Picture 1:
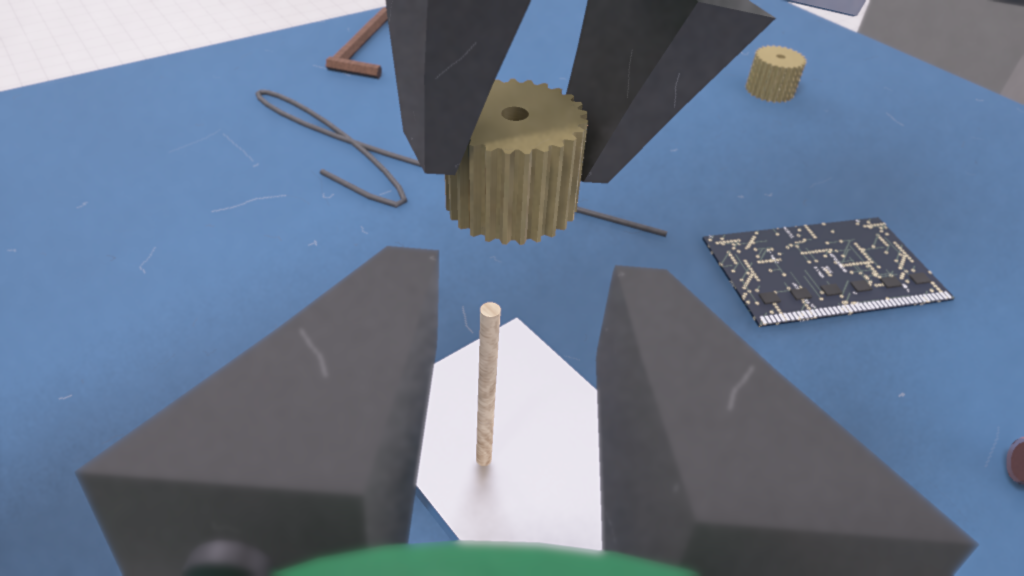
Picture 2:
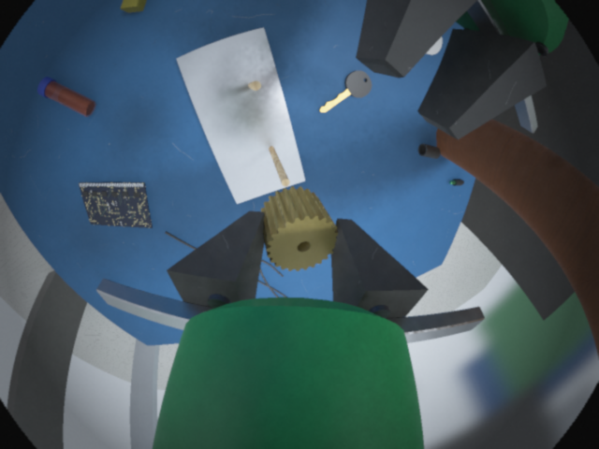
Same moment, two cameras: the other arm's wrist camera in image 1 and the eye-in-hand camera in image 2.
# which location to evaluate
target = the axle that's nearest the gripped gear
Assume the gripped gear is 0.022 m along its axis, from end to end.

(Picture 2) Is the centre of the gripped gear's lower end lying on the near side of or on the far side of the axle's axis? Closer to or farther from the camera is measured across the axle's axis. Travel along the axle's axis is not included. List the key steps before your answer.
Picture 2: leading end at (291, 214), axle at (285, 182)
Picture 1: leading end at (511, 202), axle at (490, 309)
Let g be the gap along the axis, d the offset away from picture 2's camera, and s the offset to the right in picture 2
s ≈ -3.1 mm
In picture 2 it looks 14.0 mm out along the axis: 0.48 g + 0.88 d + 0.02 s = 14.0
In picture 1 it looks 23.4 mm out along the axis: 0.7 g + 0.52 d - 0.49 s = 23.4
Solving: g = 32.6 mm, d = -1.8 mm
So: near side
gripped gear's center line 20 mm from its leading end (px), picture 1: (514, 120)
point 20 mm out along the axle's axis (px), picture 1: (493, 248)
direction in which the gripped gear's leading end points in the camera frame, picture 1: [-0.03, 0.72, 0.69]
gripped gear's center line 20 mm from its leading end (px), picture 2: (303, 244)
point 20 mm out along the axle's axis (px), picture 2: (293, 200)
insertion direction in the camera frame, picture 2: [-0.22, -0.60, 0.77]
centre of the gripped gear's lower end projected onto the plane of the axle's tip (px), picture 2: (279, 182)
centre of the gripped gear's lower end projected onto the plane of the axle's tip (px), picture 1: (504, 307)
